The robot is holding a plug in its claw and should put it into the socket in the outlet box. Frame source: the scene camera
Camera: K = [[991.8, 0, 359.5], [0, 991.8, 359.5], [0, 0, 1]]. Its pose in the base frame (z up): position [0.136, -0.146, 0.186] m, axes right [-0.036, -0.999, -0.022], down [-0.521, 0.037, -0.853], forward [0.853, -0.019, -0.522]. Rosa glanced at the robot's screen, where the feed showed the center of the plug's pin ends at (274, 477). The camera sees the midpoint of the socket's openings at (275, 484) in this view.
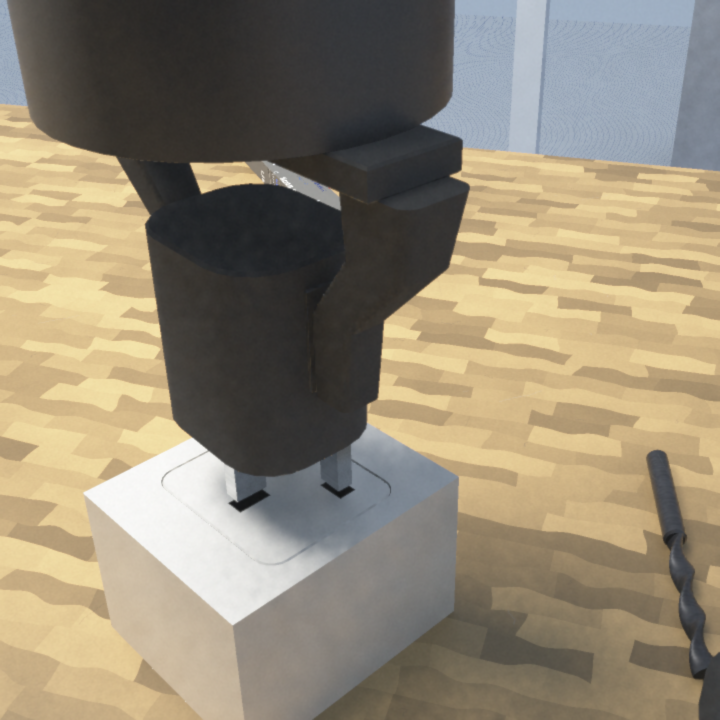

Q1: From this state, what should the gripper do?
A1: Twist the plug 3° counterclockwise, as seen from its tail end. Then guide it straight in.

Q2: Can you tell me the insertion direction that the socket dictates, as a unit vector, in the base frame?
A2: [0.00, 0.00, -1.00]

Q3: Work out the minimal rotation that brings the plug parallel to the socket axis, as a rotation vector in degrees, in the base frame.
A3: [0, 0, 0]
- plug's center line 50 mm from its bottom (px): (257, 282)
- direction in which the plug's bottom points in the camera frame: [0.02, 0.85, 0.52]
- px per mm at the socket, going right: 4.4
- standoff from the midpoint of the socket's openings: 2 mm
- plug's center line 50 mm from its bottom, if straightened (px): (257, 282)
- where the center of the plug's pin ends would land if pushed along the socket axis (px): (274, 484)
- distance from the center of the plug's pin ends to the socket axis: 0 mm
